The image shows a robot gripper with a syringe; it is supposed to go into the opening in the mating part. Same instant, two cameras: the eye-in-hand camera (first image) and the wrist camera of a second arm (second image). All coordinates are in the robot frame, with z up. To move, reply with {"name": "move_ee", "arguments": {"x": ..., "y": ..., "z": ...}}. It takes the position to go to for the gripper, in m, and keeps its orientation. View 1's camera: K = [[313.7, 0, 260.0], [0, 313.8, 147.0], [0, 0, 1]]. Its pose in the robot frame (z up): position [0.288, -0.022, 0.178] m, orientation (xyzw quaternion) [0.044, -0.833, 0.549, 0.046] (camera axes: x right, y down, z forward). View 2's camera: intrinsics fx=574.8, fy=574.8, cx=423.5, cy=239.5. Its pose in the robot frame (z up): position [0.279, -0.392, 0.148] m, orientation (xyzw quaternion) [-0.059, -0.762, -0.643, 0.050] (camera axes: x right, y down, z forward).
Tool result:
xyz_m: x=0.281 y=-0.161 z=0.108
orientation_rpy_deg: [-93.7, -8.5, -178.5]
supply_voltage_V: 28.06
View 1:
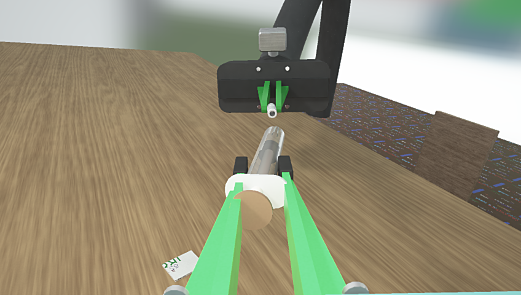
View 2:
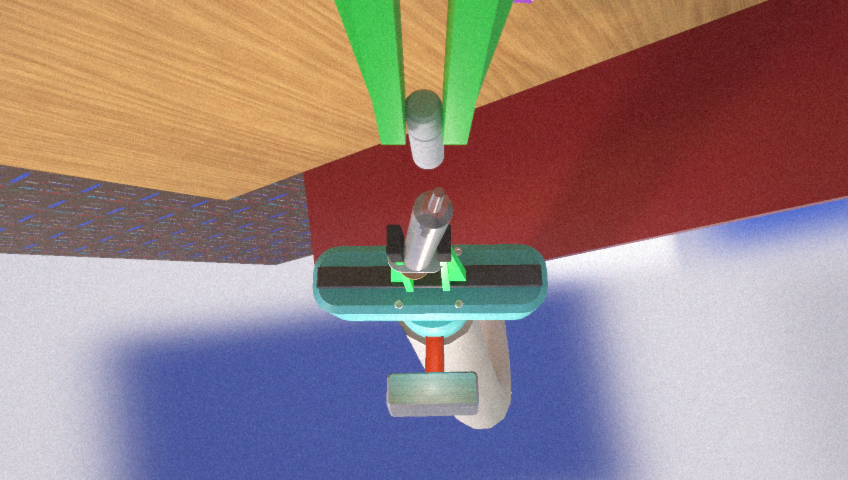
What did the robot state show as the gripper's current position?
x=0.281 y=-0.161 z=0.108
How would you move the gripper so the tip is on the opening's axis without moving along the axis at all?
{"name": "move_ee", "arguments": {"x": 0.283, "y": -0.161, "z": 0.110}}
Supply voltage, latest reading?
28.06 V
